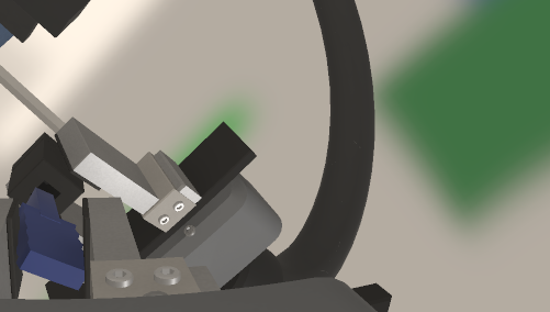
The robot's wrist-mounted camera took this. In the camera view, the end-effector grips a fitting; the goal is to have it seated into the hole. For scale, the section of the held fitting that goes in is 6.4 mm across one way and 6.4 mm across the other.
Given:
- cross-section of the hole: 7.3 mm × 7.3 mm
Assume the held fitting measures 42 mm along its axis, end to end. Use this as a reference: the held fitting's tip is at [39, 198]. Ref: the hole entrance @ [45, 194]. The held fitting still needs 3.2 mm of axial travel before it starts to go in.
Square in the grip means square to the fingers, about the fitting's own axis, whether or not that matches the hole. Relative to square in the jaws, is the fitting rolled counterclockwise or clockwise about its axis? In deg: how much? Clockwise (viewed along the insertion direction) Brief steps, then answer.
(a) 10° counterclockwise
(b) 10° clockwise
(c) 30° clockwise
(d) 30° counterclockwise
Across its tip, its midline runs from [30, 195] to [48, 202]
Square in the fingers, that would run from [29, 199] to [49, 198]
So it's rolled about 30° clockwise
So: c
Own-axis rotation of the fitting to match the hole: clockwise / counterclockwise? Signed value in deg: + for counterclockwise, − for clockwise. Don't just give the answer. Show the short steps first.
Across its tip, its midline runs from [30, 195] to [48, 202]
Matched to the hole, that would run from [32, 193] to [47, 204]
So it's rolled about 14° counterclockwise
So: -14
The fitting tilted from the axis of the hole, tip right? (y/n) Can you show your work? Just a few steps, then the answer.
Tip at [39, 198]
30 mm back along its center line: [49, 246]
If it were straight, that would be at [36, 253]
The difference has a component of 12.8 px right
At about 3.8 px/mm, that's 12.8 / 3.8 = 3.4 mm
Its tail end leans asin(3.4 / 30) = 7° that way, so its tip points left
So: no
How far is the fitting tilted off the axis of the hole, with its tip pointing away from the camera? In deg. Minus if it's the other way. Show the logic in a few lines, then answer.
Tip at [39, 198]
30 mm back along its center line: [49, 246]
If it were straight, that would be at [36, 253]
The difference has a component of 6.7 px towards the camera
At about 3.04 px/mm, that's 6.7 / 3.04 = 2.2 mm
Its tail end leans asin(2.2 / 30) = 4° that way, so its tip points away from the camera
So: 4
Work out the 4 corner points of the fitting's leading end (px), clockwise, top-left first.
[35, 186], [53, 194], [43, 210], [26, 203]
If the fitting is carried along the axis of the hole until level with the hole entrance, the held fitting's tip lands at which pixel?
[39, 194]
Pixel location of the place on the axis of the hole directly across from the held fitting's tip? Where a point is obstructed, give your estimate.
[45, 198]
